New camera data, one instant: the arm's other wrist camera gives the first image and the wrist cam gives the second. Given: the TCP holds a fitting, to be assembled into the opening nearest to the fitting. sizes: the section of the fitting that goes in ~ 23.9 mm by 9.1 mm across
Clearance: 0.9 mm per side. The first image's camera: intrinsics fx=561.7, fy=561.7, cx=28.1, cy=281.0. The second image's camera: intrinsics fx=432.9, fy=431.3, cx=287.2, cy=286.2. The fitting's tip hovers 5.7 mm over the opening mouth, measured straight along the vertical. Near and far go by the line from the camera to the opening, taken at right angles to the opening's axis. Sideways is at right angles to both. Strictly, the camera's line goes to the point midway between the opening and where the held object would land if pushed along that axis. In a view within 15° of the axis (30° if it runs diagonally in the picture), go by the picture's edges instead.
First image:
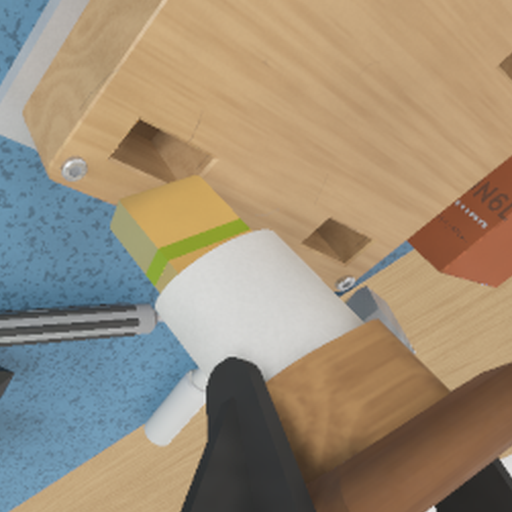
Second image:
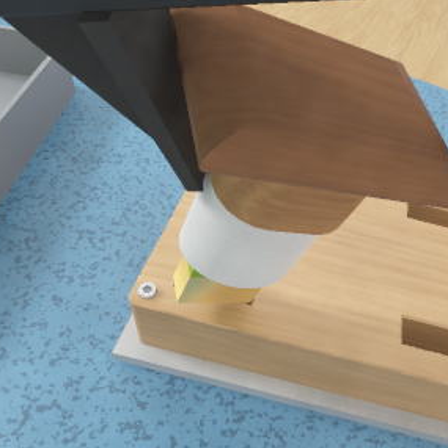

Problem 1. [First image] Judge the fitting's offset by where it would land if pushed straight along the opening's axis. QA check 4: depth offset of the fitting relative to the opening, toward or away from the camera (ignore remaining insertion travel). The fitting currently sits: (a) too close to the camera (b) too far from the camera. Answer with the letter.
b
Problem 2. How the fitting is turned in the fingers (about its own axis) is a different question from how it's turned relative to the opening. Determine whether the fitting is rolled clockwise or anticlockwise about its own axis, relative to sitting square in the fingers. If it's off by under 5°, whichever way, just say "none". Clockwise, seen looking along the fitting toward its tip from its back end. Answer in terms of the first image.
anticlockwise
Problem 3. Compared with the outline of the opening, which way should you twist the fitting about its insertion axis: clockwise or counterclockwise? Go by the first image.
Twist it clockwise.
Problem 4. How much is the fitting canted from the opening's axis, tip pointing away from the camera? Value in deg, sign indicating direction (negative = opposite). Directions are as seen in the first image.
-16.2
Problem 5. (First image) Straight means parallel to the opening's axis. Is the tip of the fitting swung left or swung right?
It's swung left.
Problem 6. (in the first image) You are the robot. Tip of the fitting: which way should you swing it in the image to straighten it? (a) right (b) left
a
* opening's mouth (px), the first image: (164,159)
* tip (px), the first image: (153,199)
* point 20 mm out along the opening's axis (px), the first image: (200,211)
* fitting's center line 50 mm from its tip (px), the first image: (298,368)
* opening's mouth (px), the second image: (218,282)
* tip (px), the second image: (211,290)
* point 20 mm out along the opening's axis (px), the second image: (219,242)
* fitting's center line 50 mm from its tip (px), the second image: (277,186)
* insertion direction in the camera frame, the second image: [-0.15, 0.59, 0.79]
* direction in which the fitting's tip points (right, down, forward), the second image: [-0.44, 0.49, 0.75]
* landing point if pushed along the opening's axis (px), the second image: (211,301)
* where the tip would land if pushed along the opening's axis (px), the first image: (144,185)
